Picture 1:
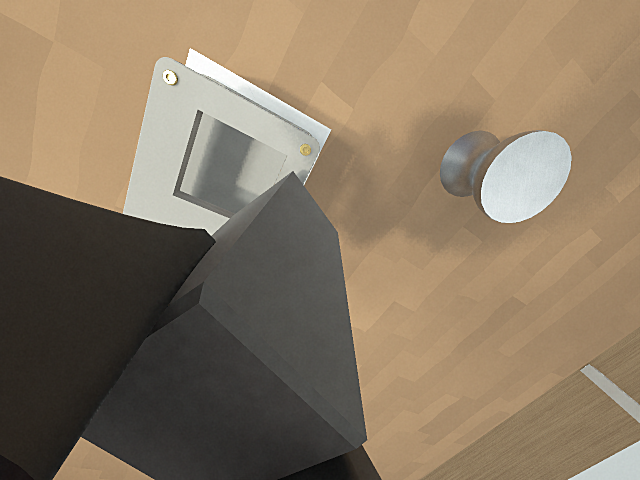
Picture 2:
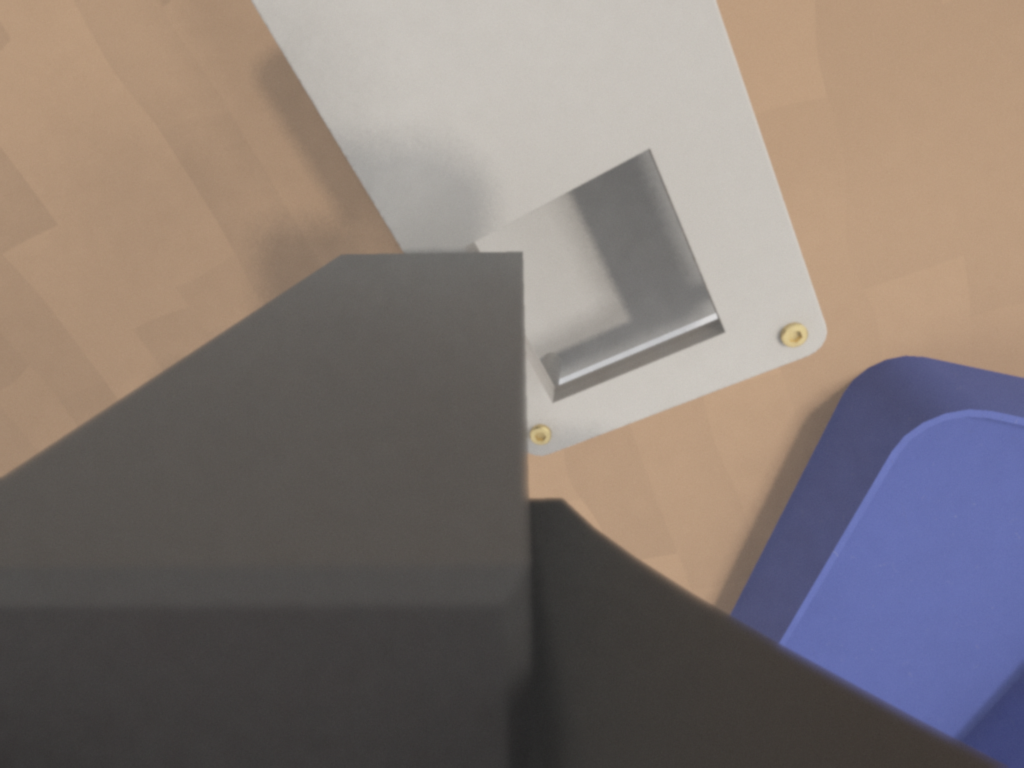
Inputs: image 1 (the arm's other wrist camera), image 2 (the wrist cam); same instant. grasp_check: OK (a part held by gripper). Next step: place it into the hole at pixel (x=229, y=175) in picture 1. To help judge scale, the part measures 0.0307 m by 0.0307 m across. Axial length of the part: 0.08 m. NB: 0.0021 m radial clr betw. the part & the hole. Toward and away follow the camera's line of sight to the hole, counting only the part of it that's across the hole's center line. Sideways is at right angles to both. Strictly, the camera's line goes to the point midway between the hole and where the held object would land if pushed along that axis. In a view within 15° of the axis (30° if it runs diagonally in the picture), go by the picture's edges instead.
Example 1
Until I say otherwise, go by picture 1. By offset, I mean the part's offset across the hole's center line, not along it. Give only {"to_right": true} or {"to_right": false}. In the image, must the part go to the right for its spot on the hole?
{"to_right": false}

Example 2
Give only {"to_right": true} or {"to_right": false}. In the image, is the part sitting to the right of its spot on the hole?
{"to_right": true}

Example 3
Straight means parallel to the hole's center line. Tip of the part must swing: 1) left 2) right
1

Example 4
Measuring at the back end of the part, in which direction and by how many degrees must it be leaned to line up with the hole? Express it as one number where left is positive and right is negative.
-7°

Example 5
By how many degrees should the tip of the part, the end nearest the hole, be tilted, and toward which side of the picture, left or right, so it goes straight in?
7° to the left

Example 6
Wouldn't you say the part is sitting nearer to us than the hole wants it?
No

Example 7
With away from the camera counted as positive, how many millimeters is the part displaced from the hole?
7.2 mm

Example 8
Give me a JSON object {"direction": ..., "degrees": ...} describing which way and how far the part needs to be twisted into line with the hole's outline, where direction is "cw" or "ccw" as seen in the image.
{"direction": "ccw", "degrees": 27}

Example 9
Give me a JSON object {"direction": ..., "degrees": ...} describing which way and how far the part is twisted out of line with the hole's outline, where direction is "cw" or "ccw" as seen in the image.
{"direction": "cw", "degrees": 27}

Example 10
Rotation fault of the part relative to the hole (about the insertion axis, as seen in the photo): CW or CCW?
CW
